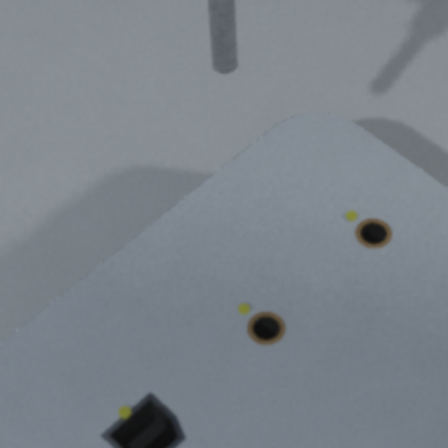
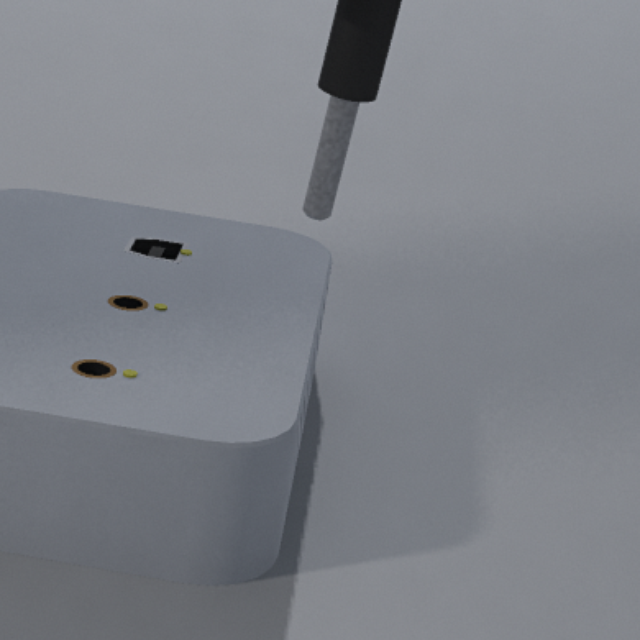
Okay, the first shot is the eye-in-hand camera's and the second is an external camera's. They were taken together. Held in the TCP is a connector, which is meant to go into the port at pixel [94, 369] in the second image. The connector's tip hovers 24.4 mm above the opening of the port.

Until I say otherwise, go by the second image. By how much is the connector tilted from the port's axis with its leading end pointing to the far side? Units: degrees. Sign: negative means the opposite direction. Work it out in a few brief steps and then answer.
If it were straight, the connector would be seen about 72° from end-on
It's seen about 69° from end-on
Its rear end leans 72 - 69 = 3° to the near side, so its leading end points to the far side
=> 3
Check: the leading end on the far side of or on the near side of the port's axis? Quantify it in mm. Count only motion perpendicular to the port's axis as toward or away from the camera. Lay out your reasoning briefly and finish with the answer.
The second image: leading end at (315, 215), port at (94, 369)
The first image: leading end at (225, 68), port at (373, 233)
Let g be the gap along the axis, d the offset away from the second image's camera, and s the offset to the right in the second image
s ≈ 27.6 mm
In the second image it looks 23.8 mm out along the axis: 0.91 g + 0.41 d - 0.03 s = 23.8
In the first image it looks 21.1 mm out along the axis: 0.61 g - 0.7 d + 0.37 s = 21.1
Solving: g = 24.5 mm, d = 5.8 mm
=> 5.8 mm to the far side
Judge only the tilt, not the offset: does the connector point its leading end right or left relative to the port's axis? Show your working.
Leading end at (315, 215)
20 mm back along its center line: (350, 76)
If it were straight, that would be at (338, 71)
The difference has a component of 12.4 px right
At about 7.63 px/mm, that's 12.4 / 7.63 = 1.6 mm
Its rear end leans asin(1.6 / 20) = 5° that way, so its leading end points left
=> left
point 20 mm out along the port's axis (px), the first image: (388, 153)
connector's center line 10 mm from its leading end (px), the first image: (221, 10)
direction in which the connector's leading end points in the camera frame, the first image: [0.03, 0.53, 0.85]
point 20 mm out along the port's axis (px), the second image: (107, 233)
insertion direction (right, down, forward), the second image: [-0.12, 0.90, 0.42]
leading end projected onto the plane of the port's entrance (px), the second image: (290, 378)
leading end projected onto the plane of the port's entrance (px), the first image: (230, 173)
